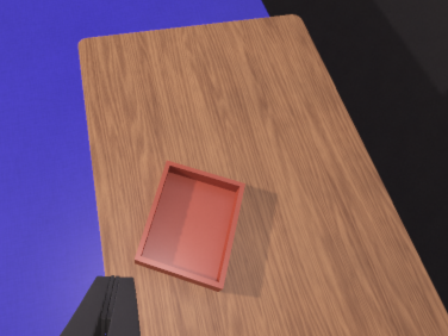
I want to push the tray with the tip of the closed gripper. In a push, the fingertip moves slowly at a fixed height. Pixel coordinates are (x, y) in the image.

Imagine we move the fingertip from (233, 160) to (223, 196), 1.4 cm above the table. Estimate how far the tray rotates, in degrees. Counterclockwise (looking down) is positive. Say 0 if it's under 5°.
-7
